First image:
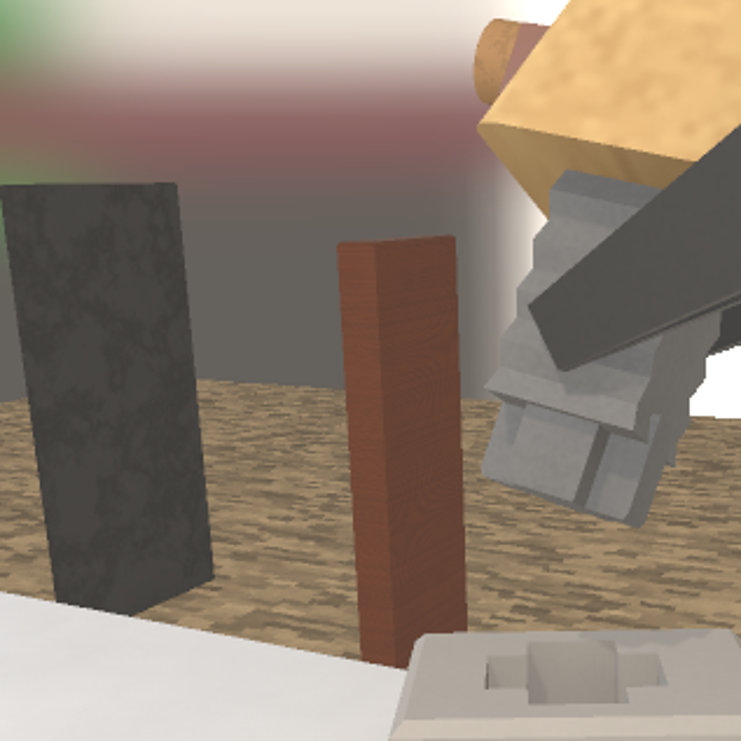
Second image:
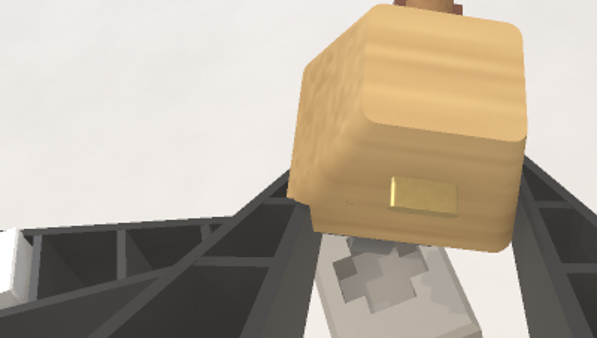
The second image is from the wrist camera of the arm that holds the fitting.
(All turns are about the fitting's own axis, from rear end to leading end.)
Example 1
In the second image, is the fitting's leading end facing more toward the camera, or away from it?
away
